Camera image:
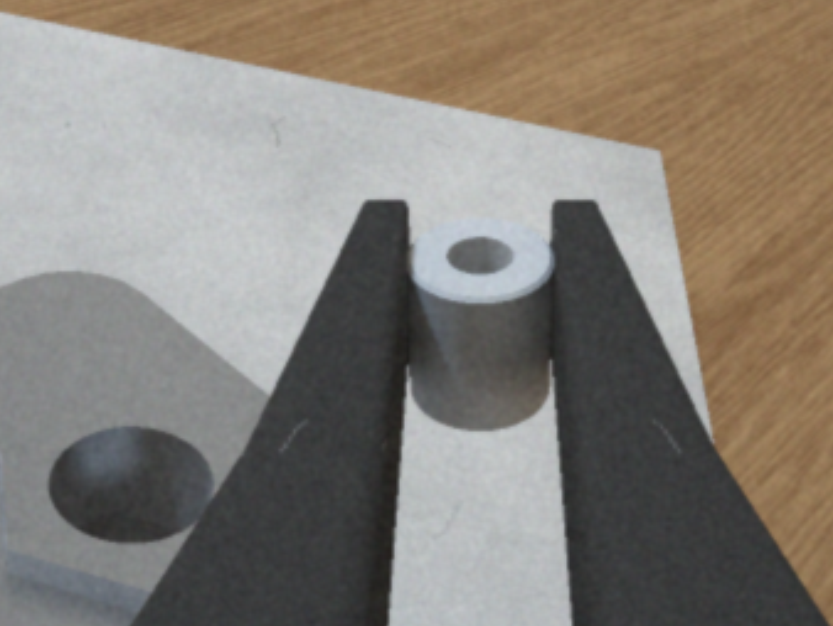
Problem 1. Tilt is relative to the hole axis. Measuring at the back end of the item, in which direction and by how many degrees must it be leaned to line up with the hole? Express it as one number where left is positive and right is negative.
-12.5°

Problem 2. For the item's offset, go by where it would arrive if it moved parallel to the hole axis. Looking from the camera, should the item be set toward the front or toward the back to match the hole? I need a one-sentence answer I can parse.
It should be set toward the front.

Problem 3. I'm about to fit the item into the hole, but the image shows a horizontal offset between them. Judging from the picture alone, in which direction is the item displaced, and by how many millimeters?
Right, 34 mm.

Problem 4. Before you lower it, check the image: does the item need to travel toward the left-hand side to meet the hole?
Yes
